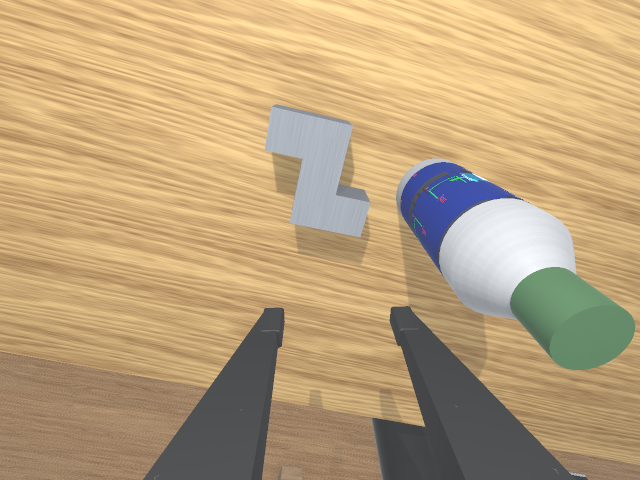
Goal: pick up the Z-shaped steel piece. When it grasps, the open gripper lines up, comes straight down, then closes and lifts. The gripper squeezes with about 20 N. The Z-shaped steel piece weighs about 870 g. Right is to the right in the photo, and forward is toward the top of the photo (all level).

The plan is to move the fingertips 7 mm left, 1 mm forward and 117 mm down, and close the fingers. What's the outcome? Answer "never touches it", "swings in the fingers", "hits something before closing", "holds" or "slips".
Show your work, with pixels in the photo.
Open fingertips: [287, 221] and [350, 221]
Their height above the table: 14 mm
Way in: a finger hits the Z-shaped steel piece at [354, 224].
Answer: hits something before closing
